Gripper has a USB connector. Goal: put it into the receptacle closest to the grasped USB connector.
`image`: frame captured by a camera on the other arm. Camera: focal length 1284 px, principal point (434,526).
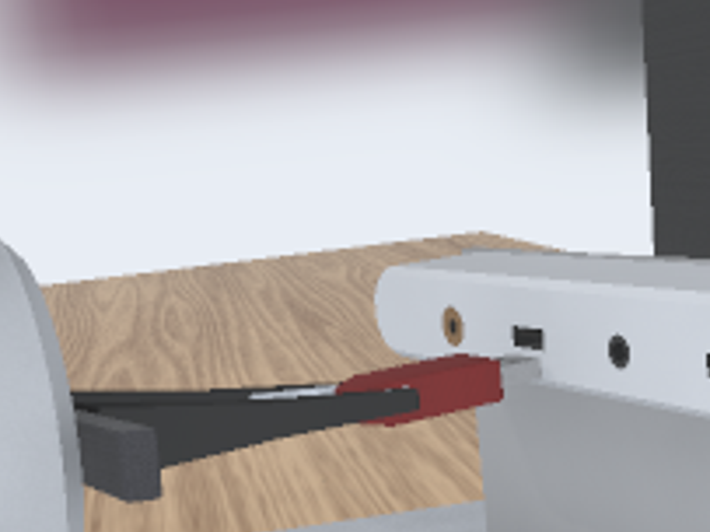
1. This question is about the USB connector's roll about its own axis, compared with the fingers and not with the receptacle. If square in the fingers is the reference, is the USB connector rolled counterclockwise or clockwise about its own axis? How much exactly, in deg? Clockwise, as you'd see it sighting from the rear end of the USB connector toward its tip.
Unclear from this view: somewhere between 7.0° clockwise and 21.0° counterclockwise. A closer look or another angle would help.
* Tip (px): (526,366)
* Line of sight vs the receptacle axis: 56.2°
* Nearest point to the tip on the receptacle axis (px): (523,339)
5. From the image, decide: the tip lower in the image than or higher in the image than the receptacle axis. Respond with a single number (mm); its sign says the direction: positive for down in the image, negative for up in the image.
6
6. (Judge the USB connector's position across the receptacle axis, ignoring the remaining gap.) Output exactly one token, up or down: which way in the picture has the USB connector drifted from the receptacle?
down
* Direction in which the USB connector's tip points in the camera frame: [0.86, -0.24, 0.44]
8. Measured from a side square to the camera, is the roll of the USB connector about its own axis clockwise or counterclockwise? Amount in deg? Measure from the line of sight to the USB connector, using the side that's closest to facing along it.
Can't tell exactly from this view: somewhere between 26.0° clockwise and 2.0° counterclockwise. A closer look or another angle would help.
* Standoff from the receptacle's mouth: 1 mm
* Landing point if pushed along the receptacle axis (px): (531,365)
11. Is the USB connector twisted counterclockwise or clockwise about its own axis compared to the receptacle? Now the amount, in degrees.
Hard to tell from this view: somewhere between 16.0° clockwise and 12.0° counterclockwise. A closer look or another angle would help.
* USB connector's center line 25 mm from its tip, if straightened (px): (432,386)
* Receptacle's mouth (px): (528,338)
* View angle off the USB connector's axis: 58.0°
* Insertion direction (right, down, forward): [0.85, -0.24, 0.47]
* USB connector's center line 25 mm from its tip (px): (431,387)
